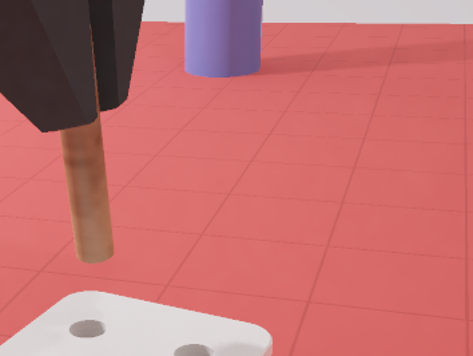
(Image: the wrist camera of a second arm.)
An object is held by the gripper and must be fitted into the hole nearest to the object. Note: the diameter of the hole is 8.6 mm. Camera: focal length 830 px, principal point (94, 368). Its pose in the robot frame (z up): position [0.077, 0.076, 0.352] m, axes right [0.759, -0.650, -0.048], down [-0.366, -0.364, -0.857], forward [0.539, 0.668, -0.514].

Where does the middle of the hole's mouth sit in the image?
(88, 328)
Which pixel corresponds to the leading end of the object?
(95, 253)
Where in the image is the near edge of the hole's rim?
(88, 338)
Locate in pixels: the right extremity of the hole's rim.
(107, 327)
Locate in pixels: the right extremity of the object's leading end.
(114, 251)
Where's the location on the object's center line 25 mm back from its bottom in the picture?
(82, 144)
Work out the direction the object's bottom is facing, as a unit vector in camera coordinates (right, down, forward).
[0.11, 0.78, 0.62]
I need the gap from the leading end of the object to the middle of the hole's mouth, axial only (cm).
1.6 cm
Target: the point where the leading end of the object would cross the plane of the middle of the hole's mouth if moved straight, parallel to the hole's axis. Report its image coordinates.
(98, 319)
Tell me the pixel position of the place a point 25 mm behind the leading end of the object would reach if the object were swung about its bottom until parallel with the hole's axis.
(89, 138)
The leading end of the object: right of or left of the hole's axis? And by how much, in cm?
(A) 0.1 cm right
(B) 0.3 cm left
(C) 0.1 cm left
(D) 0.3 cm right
D
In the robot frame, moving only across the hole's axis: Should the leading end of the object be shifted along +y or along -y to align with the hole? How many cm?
-y, 0.2 cm
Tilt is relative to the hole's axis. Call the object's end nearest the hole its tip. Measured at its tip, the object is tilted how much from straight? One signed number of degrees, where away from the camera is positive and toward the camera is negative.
+7°
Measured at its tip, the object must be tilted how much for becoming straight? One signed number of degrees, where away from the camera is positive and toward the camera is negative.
-7°
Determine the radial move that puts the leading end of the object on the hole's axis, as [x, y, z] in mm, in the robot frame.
[-4.6, -1.7, 0.0]
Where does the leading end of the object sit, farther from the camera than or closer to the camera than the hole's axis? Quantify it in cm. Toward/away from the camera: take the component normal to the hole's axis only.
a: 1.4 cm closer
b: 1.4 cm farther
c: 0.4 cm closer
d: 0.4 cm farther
d
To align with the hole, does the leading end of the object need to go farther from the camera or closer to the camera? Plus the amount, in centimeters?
closer, 0.4 cm
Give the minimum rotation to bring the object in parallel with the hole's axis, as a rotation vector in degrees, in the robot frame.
[-4, 7, 0]
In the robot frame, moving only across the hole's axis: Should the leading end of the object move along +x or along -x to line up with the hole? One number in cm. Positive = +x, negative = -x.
-0.5
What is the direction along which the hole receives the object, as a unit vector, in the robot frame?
[0.00, 0.00, -1.00]
